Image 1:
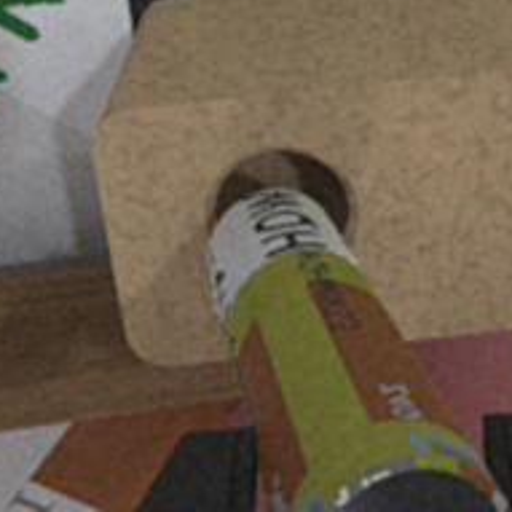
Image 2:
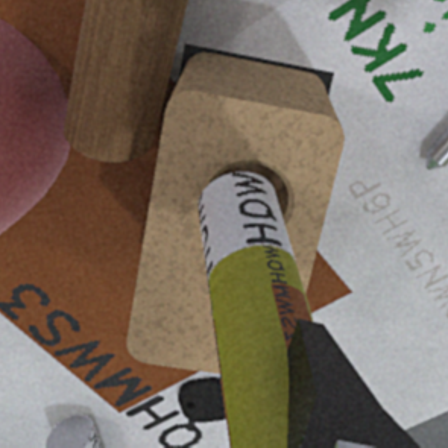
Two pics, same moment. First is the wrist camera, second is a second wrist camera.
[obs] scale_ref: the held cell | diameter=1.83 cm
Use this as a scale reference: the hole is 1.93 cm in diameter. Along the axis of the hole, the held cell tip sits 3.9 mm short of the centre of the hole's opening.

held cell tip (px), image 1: [272, 253]
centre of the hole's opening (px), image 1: [282, 215]
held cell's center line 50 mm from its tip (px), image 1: [362, 462]
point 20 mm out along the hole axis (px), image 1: [275, 313]
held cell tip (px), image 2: [236, 201]
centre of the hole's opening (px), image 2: [249, 202]
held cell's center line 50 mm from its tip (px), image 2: [283, 415]
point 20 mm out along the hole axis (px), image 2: [248, 247]
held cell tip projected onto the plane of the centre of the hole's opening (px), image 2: [237, 193]
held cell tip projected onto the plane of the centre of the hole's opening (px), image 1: [273, 236]
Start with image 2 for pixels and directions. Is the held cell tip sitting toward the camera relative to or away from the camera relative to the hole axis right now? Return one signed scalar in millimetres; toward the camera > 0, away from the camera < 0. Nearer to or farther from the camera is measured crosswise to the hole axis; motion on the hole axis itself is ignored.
+2.1
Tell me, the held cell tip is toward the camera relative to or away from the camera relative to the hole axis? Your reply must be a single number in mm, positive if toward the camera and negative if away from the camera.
+2.1
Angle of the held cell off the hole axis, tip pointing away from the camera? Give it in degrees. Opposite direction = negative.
-16
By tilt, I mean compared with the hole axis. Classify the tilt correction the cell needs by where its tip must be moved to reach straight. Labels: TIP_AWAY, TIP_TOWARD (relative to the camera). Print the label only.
TIP_AWAY
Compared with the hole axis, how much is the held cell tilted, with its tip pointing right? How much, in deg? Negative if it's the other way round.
-11
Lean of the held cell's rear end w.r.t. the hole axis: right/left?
right
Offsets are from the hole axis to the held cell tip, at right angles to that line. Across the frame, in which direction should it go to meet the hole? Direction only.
right
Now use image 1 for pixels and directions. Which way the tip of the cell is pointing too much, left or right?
It points too much to the left.
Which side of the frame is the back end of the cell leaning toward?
Right
